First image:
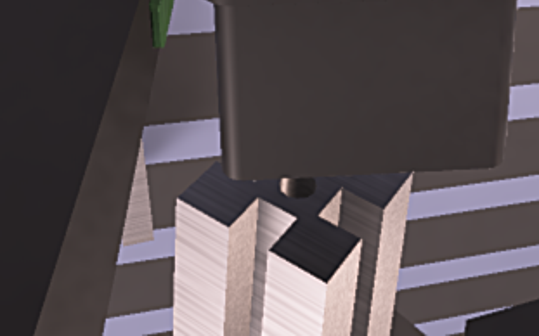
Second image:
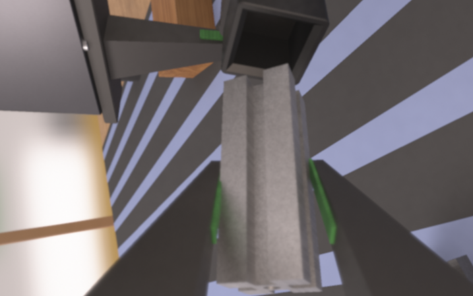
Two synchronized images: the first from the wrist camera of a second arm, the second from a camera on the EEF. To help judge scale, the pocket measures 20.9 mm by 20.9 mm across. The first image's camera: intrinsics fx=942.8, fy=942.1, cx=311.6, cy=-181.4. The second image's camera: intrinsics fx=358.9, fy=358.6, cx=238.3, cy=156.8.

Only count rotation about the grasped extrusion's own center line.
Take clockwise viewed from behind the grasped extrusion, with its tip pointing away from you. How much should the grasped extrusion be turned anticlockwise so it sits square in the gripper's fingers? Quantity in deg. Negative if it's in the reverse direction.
-21
